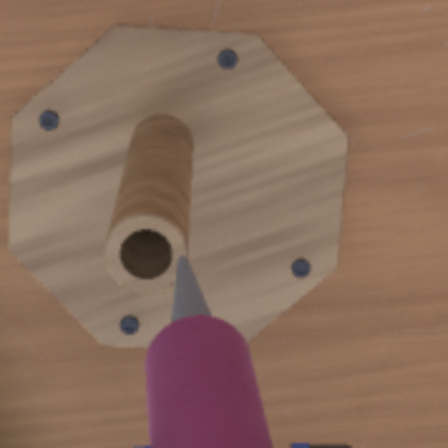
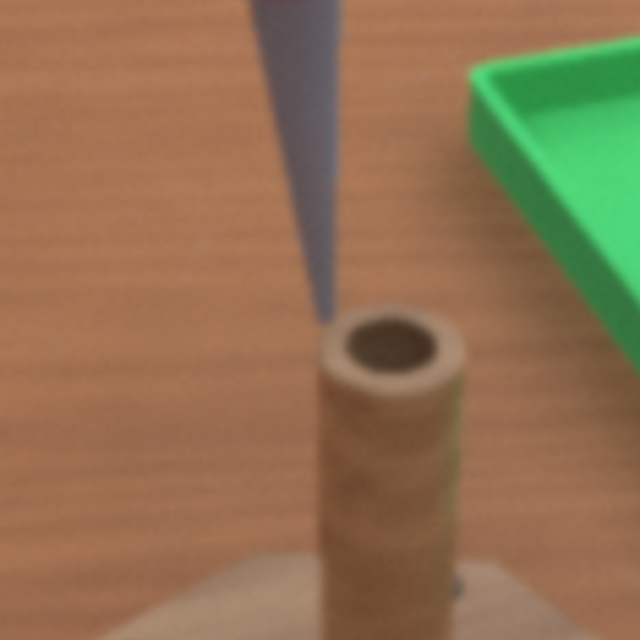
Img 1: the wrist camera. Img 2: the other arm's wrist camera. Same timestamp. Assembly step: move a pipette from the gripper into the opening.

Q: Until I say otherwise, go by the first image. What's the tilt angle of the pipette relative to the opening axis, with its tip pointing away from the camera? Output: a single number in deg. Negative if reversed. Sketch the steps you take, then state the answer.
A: Tip at [182, 260]
50 mm back along its center line: [205, 410]
If it were straight, that would be at [174, 396]
The difference has a component of 11.6 px away from the camera
At about 7.32 px/mm, that's 11.6 / 7.32 = 1.6 mm
Its back end leans asin(1.6 / 50) = 2° that way, so its tip points towards the camera
Answer: -2

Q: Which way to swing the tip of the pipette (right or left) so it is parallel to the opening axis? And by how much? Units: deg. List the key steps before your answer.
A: Tip at [182, 260]
50 mm back along its center line: [205, 410]
If it were straight, that would be at [174, 396]
The difference has a component of 31.6 px right
At about 7.98 px/mm, that's 31.6 / 7.98 = 4.0 mm
Its back end leans asin(4.0 / 50) = 5° that way, so its tip points left
Answer: 5° right
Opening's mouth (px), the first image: [146, 254]
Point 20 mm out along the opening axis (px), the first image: [139, 299]
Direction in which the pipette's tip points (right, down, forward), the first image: [-0.11, -0.29, 0.95]
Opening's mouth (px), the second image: [391, 346]
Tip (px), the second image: [325, 319]
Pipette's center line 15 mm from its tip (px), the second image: [312, 181]
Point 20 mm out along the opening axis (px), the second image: [395, 168]
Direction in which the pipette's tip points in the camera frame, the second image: [0.01, 0.78, 0.63]
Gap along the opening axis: 3.0 mm
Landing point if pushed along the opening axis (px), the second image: [326, 345]
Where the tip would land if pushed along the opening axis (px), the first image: [183, 254]

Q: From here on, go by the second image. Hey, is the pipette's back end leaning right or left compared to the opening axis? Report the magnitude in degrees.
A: 4° left

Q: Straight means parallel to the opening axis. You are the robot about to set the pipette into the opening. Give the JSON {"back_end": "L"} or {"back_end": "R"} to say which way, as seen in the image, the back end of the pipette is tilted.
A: {"back_end": "L"}
